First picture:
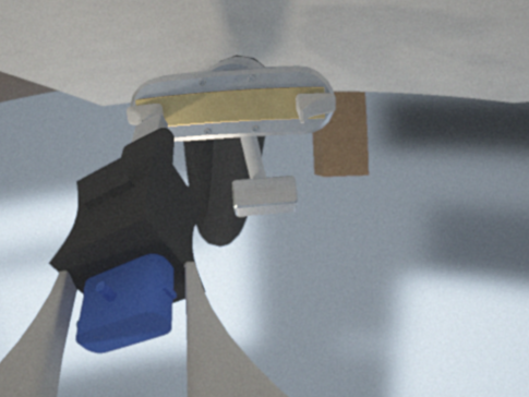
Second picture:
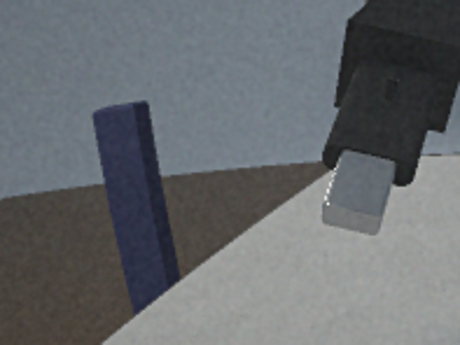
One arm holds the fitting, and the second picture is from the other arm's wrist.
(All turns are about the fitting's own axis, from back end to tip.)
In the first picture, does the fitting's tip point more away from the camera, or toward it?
Away

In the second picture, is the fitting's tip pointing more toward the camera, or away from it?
Toward

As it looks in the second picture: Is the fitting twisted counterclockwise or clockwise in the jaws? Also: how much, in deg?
Clockwise, 23°
